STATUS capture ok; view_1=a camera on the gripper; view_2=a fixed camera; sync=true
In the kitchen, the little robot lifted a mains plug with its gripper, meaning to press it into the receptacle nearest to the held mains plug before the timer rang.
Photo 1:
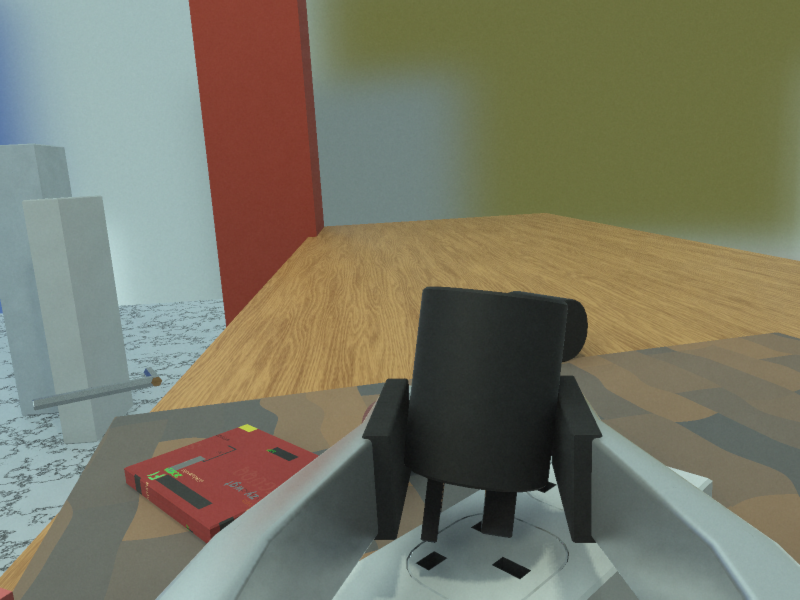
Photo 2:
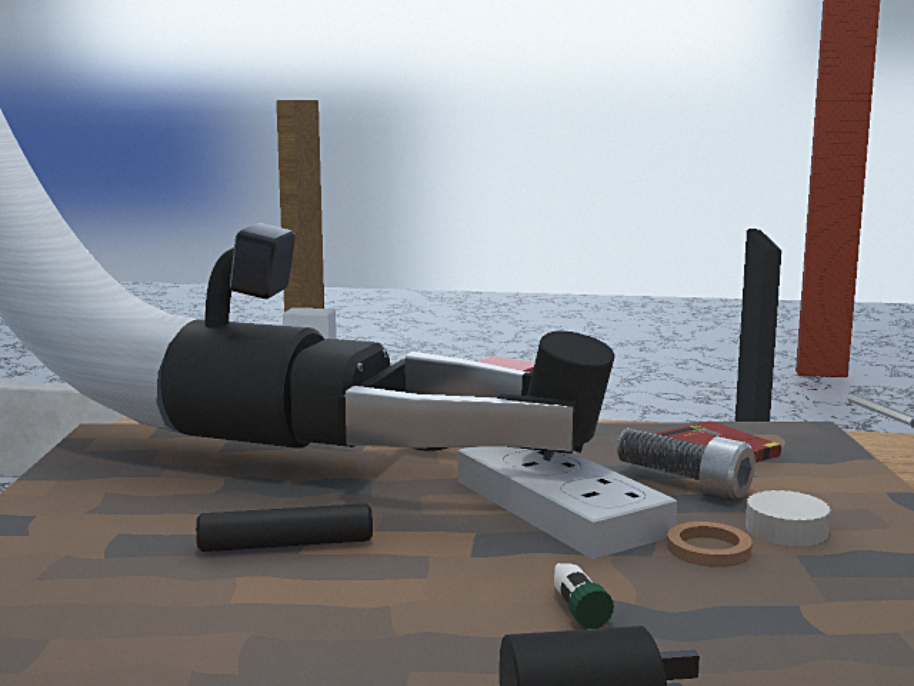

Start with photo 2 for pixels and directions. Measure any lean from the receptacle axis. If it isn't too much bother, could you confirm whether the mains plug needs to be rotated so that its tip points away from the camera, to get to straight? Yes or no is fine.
No
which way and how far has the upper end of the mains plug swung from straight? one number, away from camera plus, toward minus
-12°
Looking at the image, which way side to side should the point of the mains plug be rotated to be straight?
Right
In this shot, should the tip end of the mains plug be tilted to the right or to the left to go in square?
It should be tilted to the right.
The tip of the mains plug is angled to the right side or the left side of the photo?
It is angled to the left side.
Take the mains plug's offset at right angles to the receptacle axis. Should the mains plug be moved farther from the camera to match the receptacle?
No
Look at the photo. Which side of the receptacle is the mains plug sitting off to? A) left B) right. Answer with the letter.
B
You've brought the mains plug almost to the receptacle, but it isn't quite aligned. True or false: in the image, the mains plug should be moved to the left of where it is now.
True
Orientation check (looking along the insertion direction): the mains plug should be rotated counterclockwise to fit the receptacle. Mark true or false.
False
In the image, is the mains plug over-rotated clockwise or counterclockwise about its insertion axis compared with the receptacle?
counterclockwise
